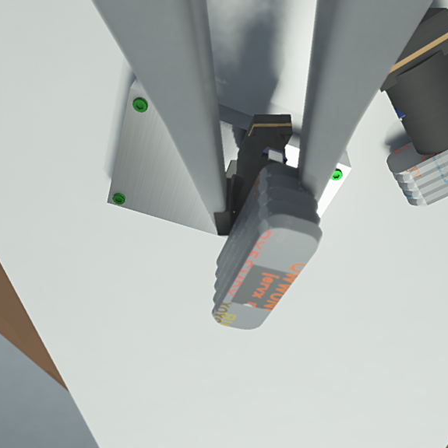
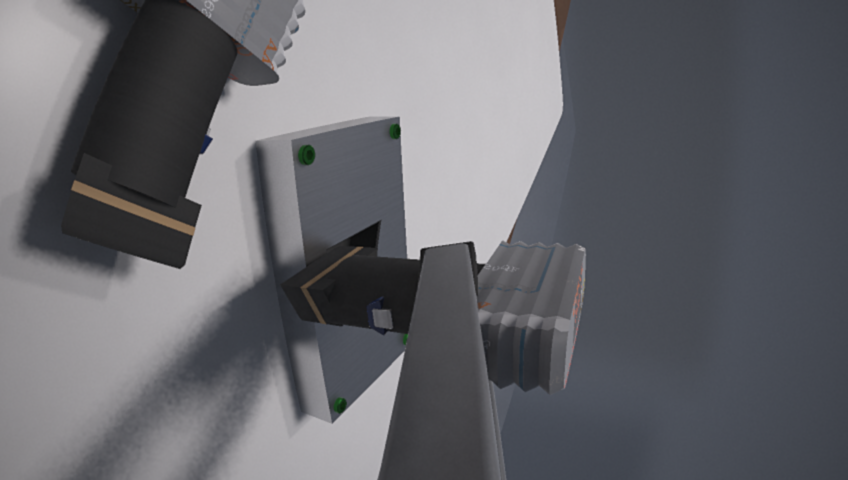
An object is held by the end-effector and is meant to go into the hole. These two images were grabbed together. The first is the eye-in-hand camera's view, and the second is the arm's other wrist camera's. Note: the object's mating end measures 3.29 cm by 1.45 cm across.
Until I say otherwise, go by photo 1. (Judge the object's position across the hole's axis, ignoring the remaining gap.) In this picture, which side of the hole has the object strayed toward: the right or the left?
It has strayed toward the right.
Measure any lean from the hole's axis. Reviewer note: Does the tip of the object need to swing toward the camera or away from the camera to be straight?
The tip needs to swing 5° away from the camera.
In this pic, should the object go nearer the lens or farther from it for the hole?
Farther
